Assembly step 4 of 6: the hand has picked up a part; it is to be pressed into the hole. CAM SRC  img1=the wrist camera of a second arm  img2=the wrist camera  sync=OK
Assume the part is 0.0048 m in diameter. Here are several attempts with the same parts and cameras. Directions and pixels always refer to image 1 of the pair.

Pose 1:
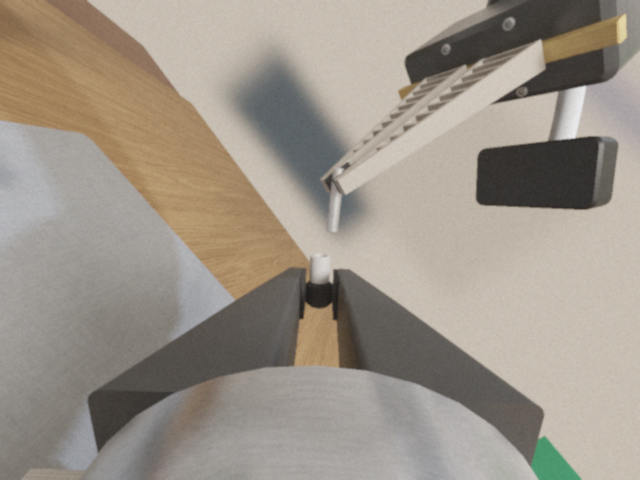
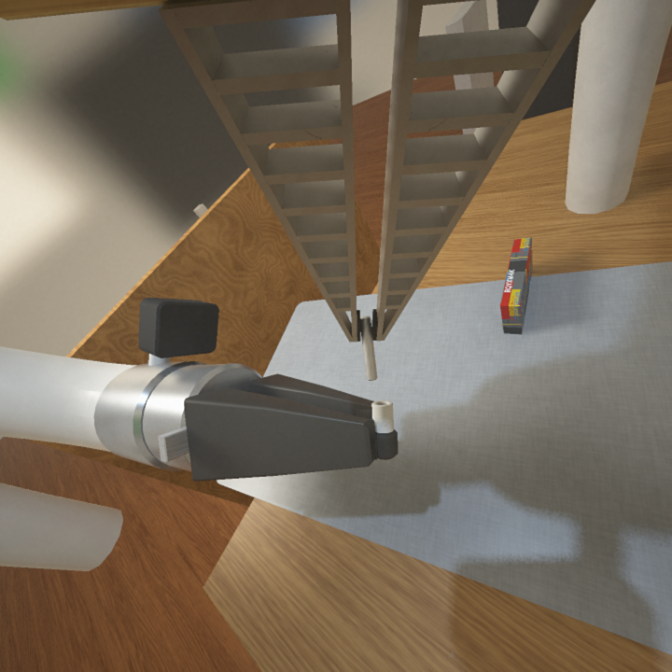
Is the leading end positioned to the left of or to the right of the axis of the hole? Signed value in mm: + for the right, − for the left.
4.8

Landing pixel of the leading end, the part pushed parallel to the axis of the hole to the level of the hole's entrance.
[330, 256]

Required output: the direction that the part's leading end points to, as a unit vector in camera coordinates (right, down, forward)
[-0.10, 0.96, 0.24]

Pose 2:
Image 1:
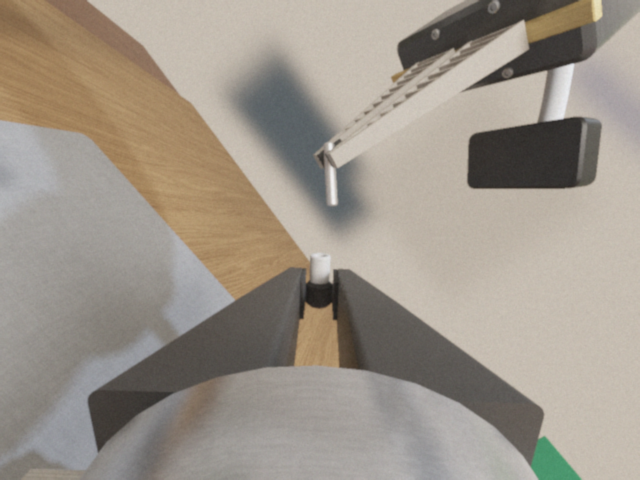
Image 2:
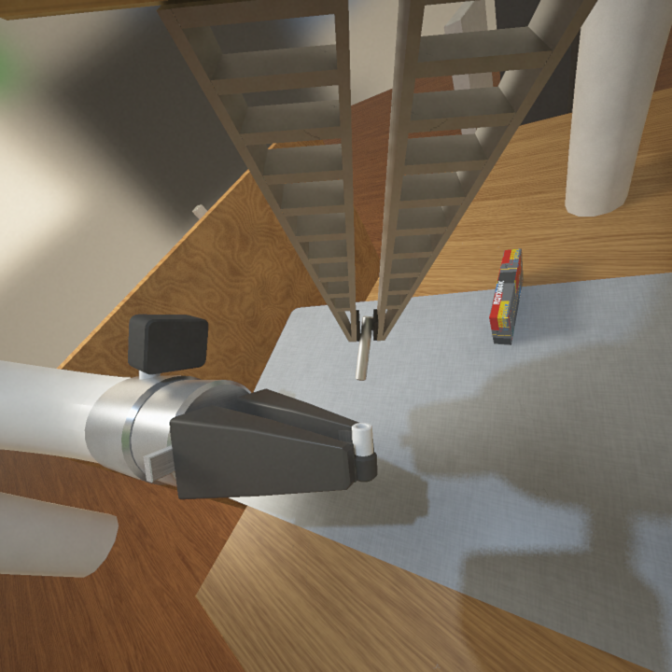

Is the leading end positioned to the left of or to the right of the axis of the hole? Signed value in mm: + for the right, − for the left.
4.7

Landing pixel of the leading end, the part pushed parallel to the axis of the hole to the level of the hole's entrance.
[330, 254]

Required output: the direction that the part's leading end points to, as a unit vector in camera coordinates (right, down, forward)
[0.06, 1.00, 0.06]

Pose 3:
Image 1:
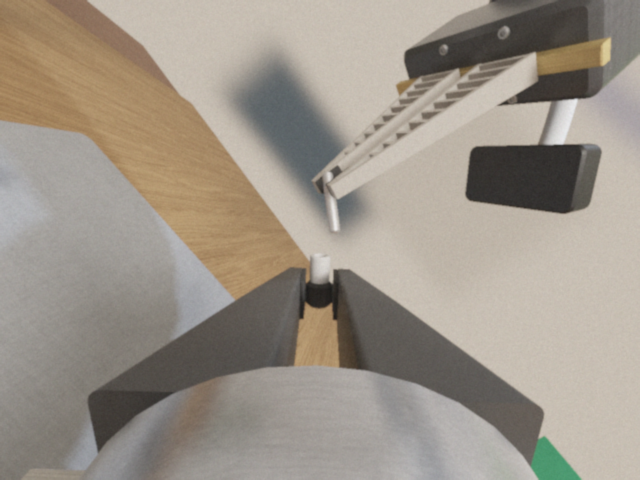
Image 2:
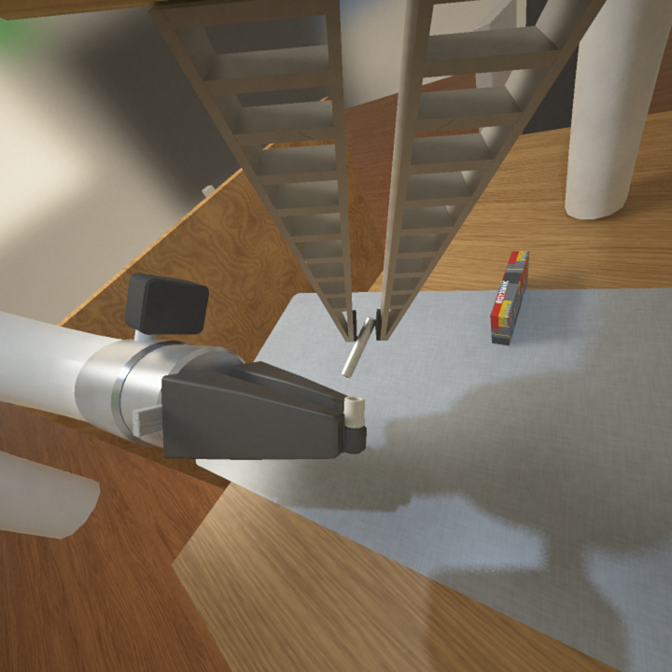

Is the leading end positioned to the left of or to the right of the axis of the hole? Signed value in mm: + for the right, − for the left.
6.3

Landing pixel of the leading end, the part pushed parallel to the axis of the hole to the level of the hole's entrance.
[333, 256]

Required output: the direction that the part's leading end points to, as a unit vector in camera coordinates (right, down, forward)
[0.12, 0.98, -0.14]

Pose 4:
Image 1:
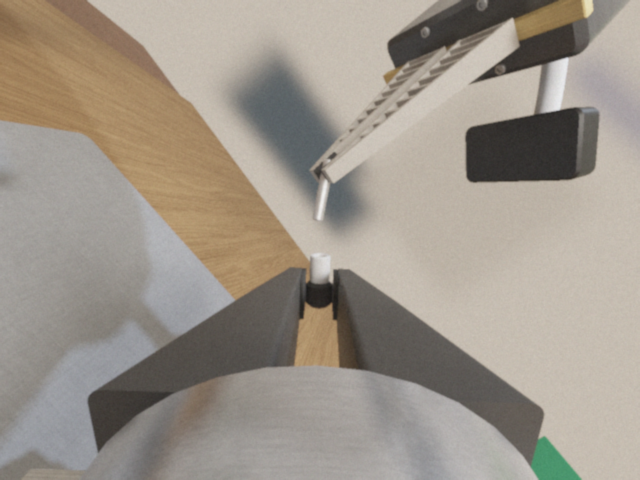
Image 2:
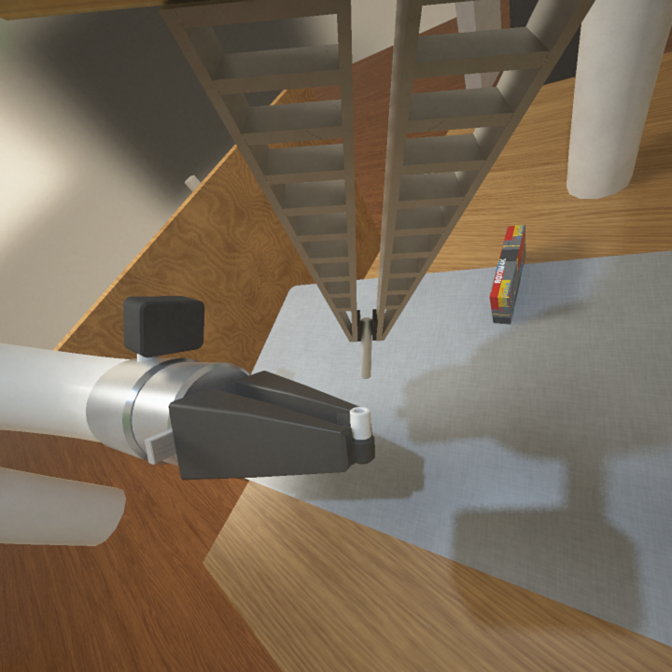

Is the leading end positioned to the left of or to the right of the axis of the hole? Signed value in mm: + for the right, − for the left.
-1.8

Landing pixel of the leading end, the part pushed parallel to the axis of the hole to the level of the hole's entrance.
[316, 253]

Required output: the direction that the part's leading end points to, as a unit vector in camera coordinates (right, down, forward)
[-0.19, 0.98, 0.06]
